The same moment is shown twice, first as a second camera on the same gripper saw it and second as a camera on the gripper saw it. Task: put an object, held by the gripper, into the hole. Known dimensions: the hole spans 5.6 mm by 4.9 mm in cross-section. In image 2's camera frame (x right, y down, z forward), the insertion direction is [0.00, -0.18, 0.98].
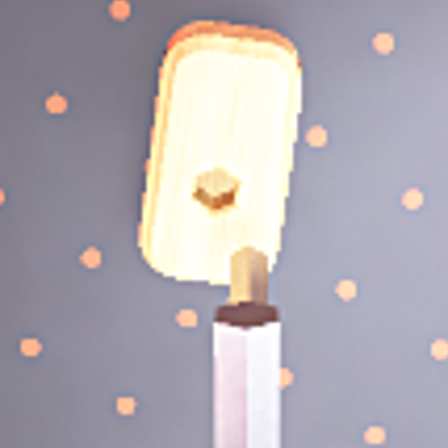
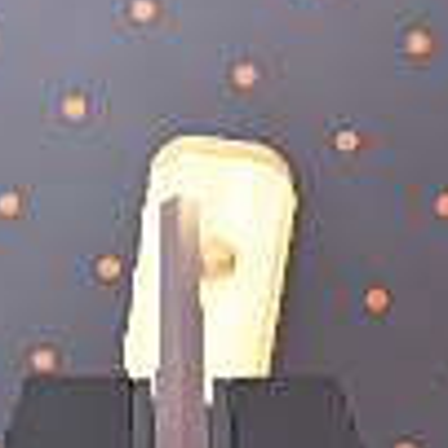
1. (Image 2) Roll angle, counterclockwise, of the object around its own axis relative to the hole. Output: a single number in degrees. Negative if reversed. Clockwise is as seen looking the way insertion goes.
+8
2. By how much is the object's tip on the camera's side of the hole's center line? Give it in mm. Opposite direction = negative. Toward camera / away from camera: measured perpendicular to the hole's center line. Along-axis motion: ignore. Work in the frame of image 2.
+8
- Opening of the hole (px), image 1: [215, 191]
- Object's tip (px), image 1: [248, 263]
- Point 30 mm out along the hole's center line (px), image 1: [208, 291]
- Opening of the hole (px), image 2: [215, 261]
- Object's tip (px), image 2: [179, 211]
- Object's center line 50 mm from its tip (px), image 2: [181, 427]
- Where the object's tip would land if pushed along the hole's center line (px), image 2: [179, 199]
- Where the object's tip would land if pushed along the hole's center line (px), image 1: [249, 251]
